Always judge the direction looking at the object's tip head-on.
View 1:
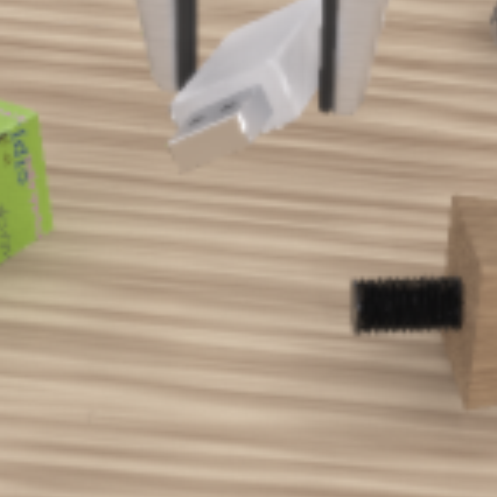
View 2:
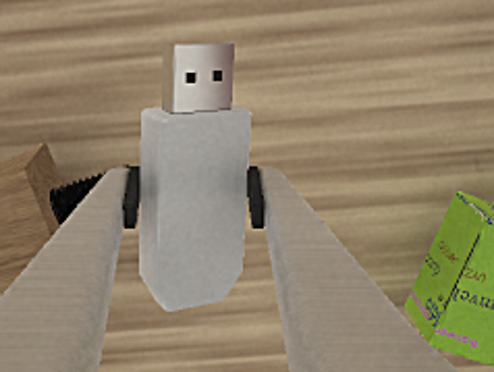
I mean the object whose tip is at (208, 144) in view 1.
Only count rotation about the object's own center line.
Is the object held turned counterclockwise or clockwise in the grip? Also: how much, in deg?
28° counterclockwise
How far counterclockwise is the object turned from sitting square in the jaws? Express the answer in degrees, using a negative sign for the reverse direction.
28
